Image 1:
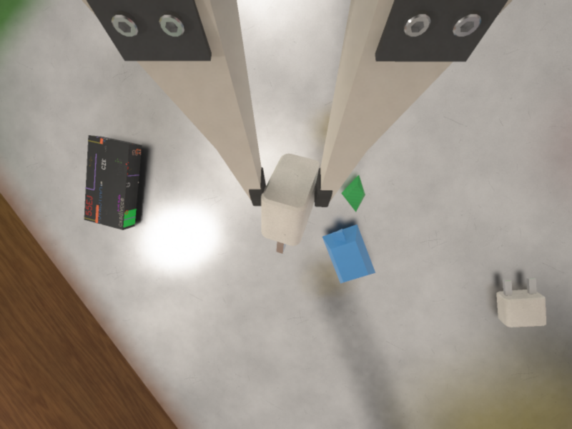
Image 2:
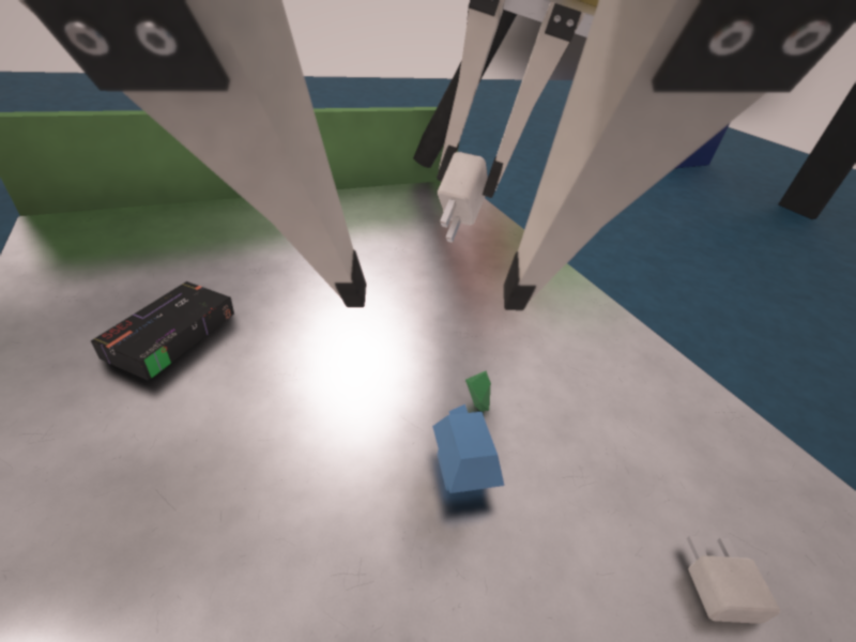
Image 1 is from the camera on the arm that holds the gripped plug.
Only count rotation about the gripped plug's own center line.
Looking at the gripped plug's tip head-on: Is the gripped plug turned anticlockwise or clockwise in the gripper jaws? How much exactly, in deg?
17 degrees anticlockwise
